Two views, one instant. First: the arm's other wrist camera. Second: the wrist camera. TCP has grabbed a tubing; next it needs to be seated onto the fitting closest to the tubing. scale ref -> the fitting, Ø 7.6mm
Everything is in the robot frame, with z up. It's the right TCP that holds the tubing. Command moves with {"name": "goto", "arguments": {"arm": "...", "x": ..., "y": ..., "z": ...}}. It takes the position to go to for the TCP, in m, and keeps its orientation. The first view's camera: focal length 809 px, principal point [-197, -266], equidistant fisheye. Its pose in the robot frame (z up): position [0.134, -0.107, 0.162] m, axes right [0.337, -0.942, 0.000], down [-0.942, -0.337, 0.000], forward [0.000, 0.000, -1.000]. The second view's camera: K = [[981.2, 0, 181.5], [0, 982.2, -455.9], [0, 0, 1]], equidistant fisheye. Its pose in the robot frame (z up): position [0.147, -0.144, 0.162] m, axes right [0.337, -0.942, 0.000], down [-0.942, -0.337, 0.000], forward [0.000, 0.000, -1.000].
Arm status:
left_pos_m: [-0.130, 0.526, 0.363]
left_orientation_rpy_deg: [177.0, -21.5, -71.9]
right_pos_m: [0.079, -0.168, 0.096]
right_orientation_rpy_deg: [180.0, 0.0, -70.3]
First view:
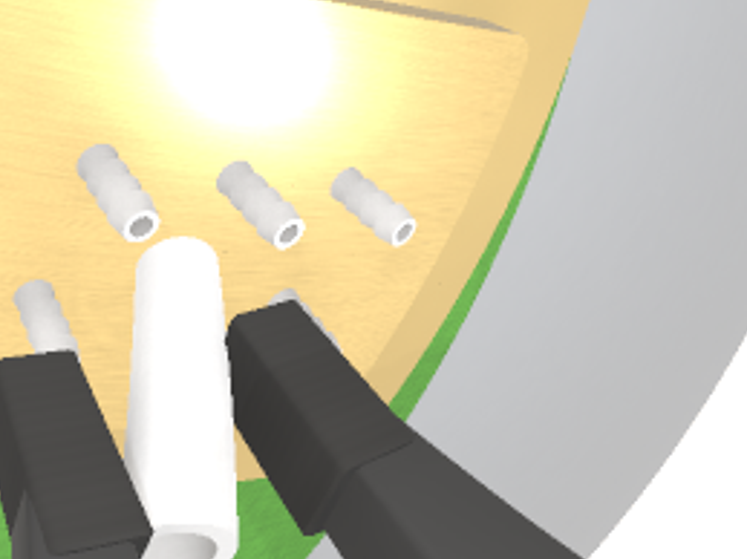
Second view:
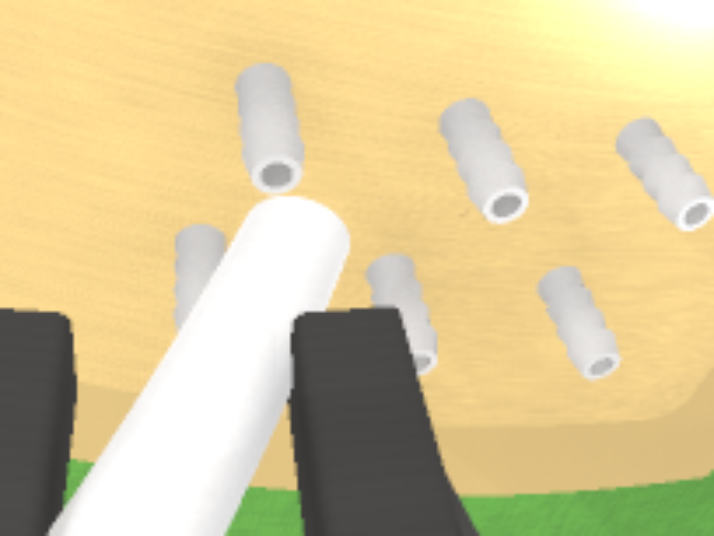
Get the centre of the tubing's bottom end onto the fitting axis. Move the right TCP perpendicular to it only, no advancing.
{"name": "goto", "arguments": {"arm": "right", "x": 0.079, "y": -0.167, "z": 0.096}}
